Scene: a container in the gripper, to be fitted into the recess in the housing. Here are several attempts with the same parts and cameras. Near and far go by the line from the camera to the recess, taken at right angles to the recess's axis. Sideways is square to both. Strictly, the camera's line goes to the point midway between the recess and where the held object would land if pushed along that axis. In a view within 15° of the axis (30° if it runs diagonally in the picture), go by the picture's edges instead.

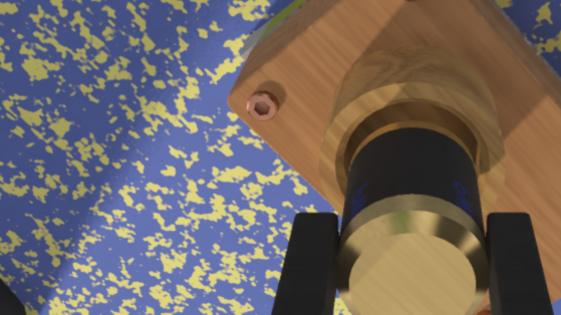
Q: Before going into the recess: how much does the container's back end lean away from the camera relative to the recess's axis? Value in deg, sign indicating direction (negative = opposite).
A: 0

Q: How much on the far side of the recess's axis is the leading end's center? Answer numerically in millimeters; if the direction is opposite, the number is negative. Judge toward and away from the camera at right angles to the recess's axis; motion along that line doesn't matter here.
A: 0
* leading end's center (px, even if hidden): [412, 170]
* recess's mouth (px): [412, 167]
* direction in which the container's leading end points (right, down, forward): [0.00, -0.37, 0.93]

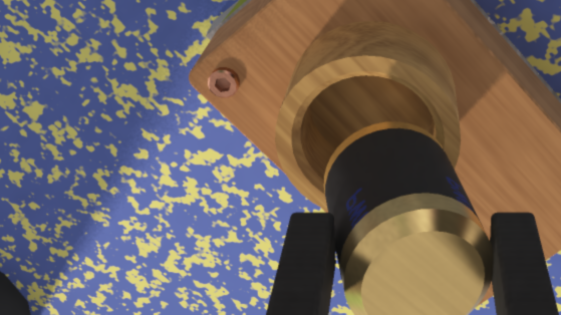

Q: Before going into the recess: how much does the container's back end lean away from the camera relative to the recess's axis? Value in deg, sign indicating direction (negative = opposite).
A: -1

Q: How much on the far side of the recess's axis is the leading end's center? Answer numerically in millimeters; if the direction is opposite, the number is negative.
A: 3
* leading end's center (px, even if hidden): [385, 172]
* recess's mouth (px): [368, 141]
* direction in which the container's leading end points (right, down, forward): [-0.21, -0.36, 0.91]

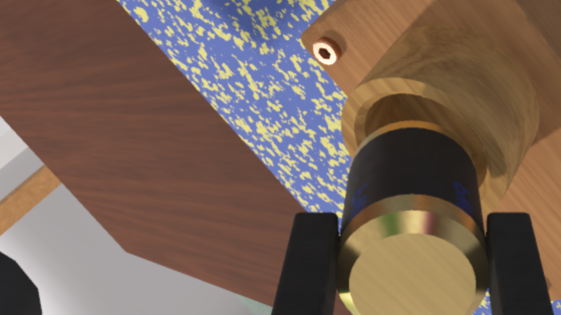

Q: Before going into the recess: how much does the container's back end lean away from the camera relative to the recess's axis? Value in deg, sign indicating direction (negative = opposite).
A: -25

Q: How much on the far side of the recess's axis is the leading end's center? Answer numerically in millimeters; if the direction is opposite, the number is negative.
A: 0
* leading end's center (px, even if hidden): [412, 170]
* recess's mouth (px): [420, 153]
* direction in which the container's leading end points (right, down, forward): [0.00, -0.37, 0.93]

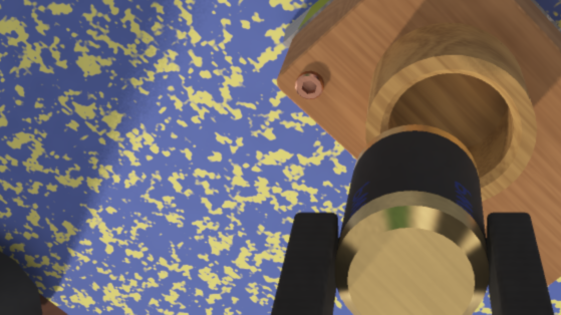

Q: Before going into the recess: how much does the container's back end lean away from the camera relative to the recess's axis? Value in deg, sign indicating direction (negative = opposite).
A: -3

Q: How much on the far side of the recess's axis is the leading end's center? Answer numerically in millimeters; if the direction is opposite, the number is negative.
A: 0
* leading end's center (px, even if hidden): [416, 176]
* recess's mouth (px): [451, 133]
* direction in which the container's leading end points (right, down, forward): [0.03, -0.32, 0.95]

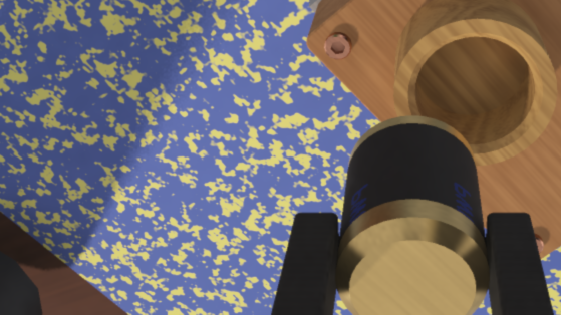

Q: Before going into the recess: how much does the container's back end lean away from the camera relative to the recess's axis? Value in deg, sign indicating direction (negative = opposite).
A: 3

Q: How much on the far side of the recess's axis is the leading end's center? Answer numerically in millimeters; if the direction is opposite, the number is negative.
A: 0
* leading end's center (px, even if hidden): [412, 163]
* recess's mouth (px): [475, 95]
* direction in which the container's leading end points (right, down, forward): [0.00, -0.44, 0.90]

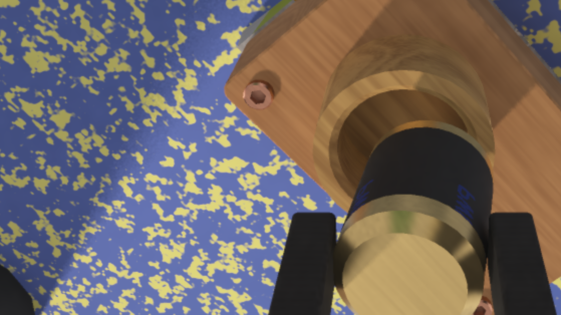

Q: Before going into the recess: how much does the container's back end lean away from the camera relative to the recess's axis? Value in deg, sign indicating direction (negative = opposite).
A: 0

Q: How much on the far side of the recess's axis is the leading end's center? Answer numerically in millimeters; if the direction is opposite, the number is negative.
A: 0
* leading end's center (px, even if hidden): [431, 170]
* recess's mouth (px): [403, 153]
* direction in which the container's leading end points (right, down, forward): [0.15, -0.38, 0.91]

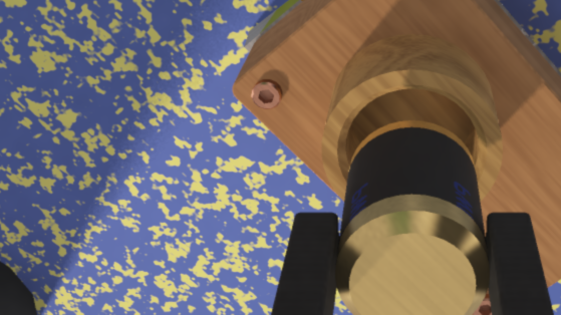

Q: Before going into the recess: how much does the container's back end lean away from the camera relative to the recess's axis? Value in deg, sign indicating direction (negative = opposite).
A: 0

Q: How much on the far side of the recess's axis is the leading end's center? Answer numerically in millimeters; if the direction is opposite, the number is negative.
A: 0
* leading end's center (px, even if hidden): [412, 170]
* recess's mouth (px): [412, 152]
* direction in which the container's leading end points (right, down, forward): [0.00, -0.37, 0.93]
